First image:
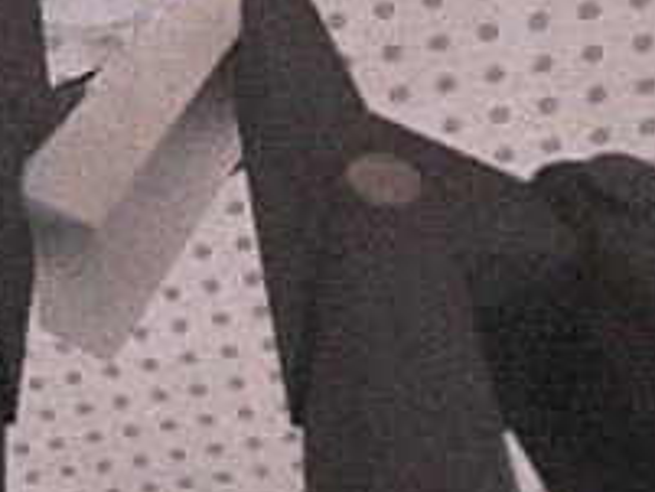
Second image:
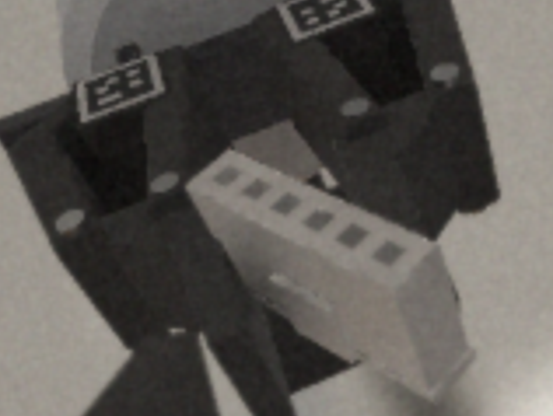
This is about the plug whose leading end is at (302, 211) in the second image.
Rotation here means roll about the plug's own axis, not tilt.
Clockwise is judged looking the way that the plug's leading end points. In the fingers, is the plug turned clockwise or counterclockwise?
Clockwise
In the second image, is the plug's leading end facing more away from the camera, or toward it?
Toward
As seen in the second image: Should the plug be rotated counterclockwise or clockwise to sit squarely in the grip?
Clockwise
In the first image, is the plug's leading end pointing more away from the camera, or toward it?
Away
